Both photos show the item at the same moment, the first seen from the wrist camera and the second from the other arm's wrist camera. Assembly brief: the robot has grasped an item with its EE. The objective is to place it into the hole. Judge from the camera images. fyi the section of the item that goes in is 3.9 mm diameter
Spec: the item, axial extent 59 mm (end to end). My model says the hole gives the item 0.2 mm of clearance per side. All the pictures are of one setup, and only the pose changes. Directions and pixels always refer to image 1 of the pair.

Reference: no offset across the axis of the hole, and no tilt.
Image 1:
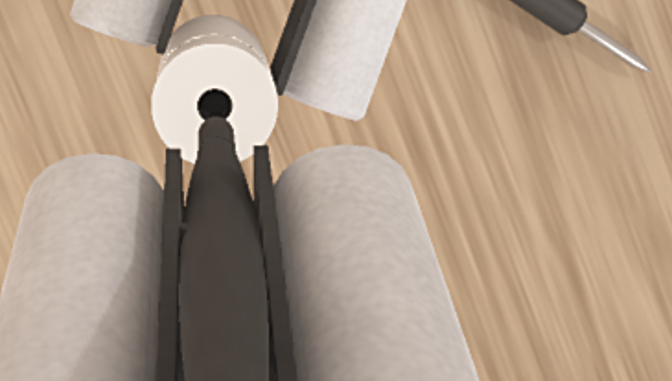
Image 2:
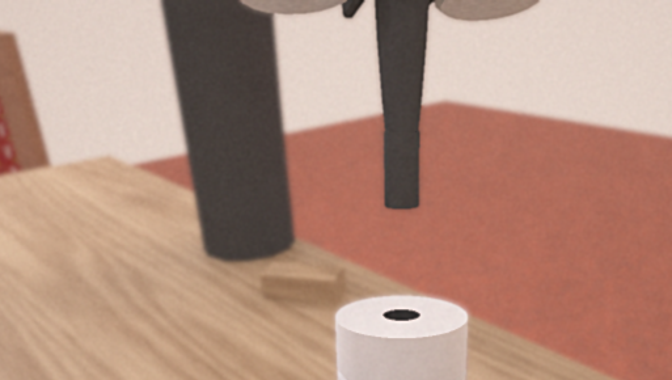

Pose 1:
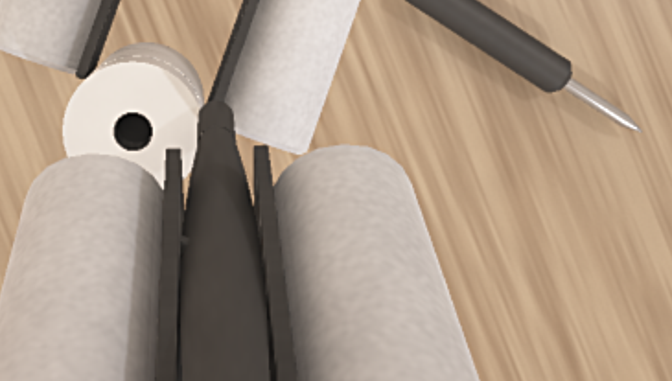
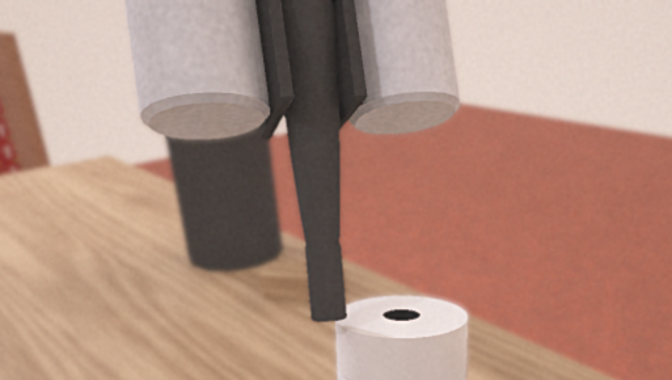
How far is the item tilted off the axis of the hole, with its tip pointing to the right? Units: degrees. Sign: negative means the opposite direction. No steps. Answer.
0

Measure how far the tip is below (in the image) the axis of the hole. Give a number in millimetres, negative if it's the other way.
-2

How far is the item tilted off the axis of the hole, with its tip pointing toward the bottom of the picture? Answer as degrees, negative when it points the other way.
-10
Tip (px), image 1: (215, 117)

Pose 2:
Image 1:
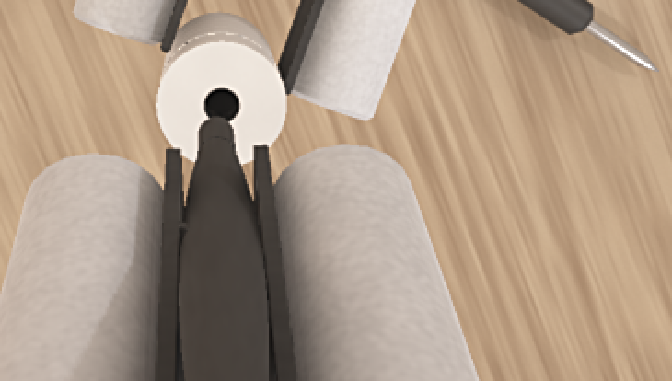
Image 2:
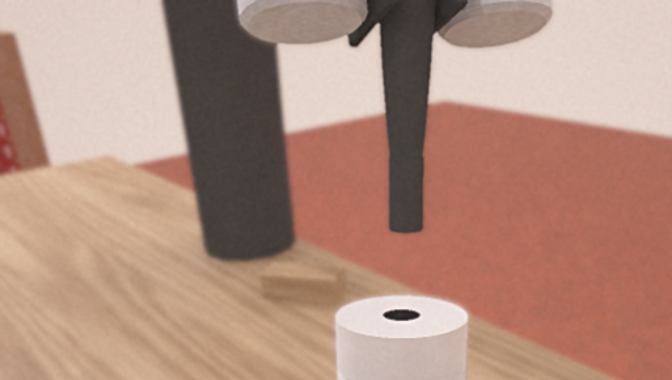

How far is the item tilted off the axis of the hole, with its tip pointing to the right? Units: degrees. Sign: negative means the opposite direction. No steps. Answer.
0

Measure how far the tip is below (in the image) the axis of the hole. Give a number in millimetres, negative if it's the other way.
1

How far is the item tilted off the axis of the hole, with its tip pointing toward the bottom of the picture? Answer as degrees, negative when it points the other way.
0
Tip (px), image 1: (216, 133)

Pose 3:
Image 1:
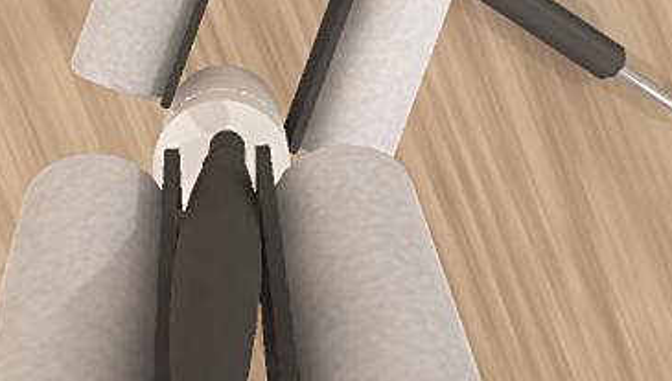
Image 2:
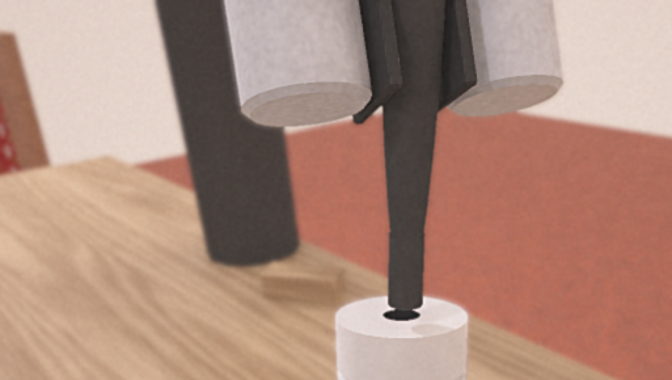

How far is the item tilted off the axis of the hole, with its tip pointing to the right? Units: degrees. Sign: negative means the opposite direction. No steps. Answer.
0

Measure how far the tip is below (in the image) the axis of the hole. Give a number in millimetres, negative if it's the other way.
-3

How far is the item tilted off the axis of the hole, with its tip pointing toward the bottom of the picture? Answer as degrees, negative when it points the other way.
2
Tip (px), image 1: (227, 147)

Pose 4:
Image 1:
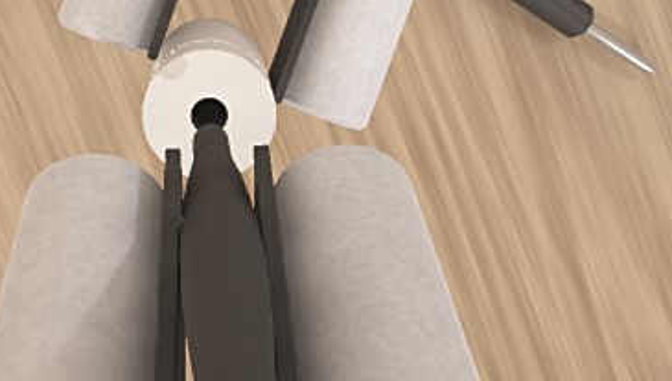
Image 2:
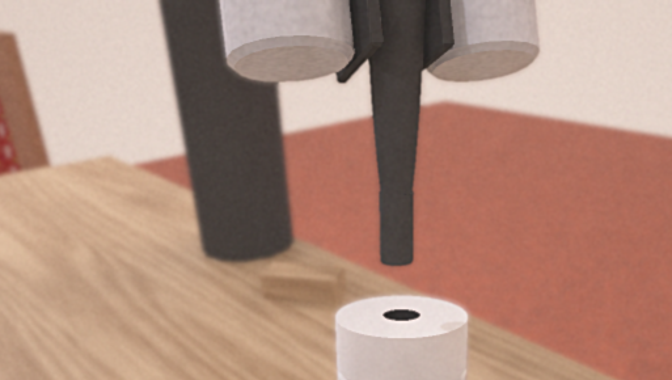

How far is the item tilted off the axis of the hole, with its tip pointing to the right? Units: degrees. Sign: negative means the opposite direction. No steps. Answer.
-1

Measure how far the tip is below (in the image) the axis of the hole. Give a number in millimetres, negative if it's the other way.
1

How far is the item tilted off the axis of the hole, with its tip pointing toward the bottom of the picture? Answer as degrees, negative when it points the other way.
2
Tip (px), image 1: (210, 141)
